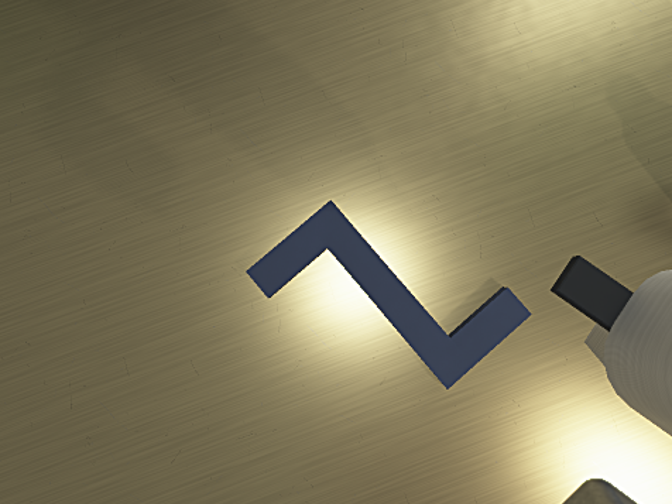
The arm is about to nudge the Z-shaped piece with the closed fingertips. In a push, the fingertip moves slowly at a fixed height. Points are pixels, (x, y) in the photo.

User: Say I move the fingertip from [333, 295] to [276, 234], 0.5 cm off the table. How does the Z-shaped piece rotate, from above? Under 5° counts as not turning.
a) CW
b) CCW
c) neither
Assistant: a
